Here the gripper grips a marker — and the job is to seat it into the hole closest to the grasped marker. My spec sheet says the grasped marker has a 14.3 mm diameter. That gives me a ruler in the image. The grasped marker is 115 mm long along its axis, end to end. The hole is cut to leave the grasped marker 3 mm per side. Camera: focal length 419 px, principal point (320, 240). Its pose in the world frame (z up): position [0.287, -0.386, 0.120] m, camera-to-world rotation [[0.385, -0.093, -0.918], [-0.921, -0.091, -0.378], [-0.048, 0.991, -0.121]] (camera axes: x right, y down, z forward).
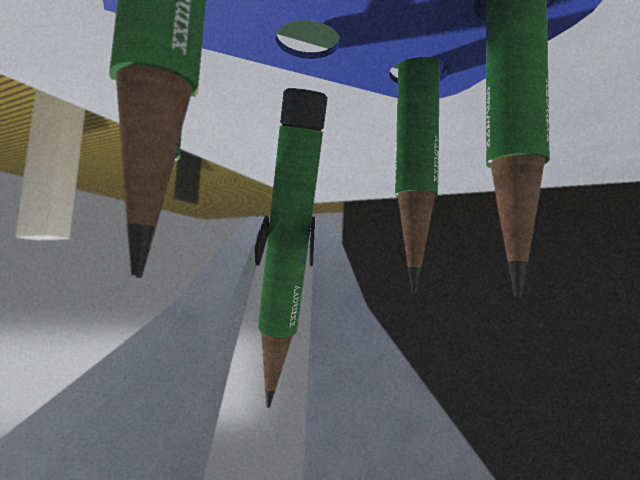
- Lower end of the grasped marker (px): (306, 91)
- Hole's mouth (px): (307, 40)
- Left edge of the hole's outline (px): (275, 38)
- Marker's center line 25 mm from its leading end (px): (296, 170)
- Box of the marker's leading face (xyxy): [286, 87, 325, 94]
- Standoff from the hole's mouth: 1.48 cm
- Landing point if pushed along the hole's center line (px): (308, 47)
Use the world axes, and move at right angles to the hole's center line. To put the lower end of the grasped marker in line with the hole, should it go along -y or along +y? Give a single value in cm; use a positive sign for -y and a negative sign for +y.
-0.15
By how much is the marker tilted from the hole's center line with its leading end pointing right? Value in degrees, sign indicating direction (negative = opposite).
4
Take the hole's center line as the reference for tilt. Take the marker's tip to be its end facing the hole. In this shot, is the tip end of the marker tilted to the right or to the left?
It's tilted to the right.
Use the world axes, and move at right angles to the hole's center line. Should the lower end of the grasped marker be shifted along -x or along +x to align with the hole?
+x
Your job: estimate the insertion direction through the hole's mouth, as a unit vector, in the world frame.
[0.00, 0.00, -1.00]
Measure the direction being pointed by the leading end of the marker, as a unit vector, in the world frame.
[0.35, 0.05, -0.93]
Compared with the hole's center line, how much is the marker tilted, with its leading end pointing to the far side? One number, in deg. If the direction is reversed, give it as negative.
-21
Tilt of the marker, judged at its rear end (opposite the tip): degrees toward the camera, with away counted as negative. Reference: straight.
-21°
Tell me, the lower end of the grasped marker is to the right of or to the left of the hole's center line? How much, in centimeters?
0.03 cm right
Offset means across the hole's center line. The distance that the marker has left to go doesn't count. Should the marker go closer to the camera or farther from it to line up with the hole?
Closer
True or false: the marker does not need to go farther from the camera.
True
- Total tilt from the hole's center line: 21 deg
